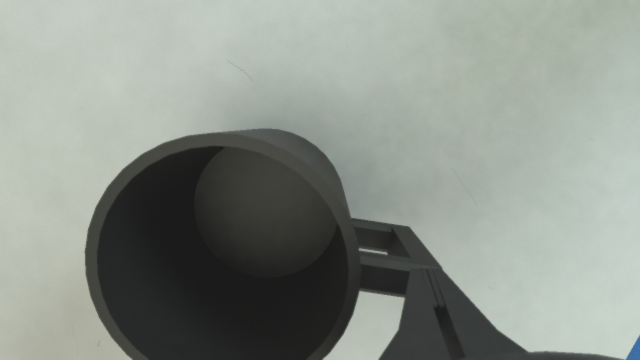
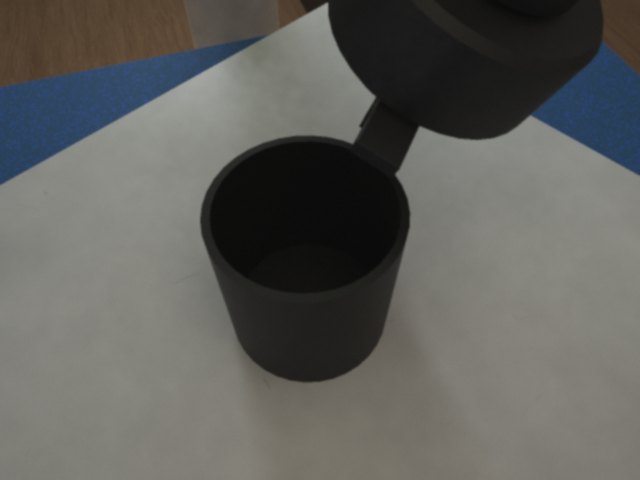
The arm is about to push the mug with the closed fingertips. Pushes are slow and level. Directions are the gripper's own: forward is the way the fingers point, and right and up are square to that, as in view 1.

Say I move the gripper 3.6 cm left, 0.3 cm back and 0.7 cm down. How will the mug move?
It slides, and turns clockwise by about 15° (seen from above).
